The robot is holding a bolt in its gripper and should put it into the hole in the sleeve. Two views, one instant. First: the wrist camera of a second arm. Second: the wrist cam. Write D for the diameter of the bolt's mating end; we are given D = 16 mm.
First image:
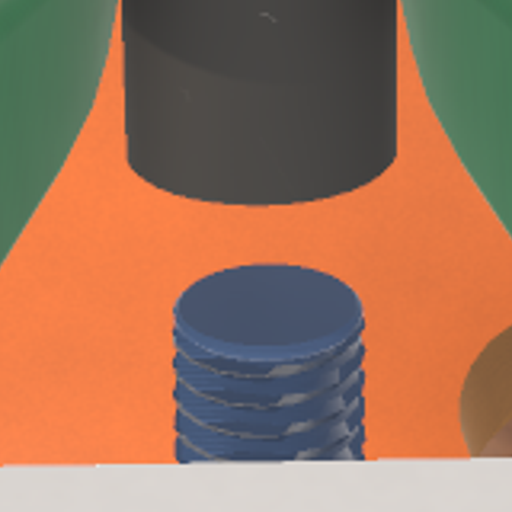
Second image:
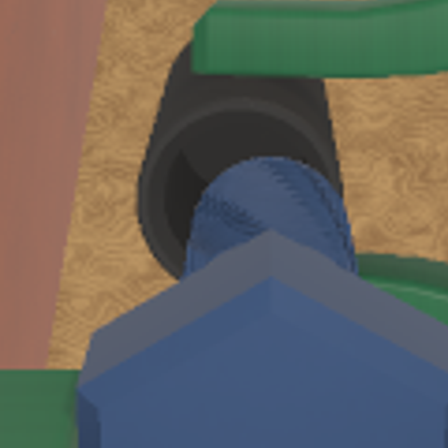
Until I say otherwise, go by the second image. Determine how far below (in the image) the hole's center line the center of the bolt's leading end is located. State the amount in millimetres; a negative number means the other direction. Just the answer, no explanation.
0.4

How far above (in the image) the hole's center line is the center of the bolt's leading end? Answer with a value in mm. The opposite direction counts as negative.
-0.4

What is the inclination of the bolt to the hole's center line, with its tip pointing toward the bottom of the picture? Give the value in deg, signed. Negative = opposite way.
0
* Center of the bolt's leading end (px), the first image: (267, 302)
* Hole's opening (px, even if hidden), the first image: (261, 153)
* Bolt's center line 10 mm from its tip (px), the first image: (269, 414)
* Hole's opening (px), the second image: (239, 202)
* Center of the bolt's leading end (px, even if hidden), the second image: (270, 232)
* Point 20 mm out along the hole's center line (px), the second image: (237, 249)
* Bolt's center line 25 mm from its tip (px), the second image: (271, 301)
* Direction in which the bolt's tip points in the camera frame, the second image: [-0.01, -0.33, 0.94]
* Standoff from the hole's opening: 11.6 mm
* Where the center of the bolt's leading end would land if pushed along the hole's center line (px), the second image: (270, 205)
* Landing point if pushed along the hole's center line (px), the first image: (266, 168)
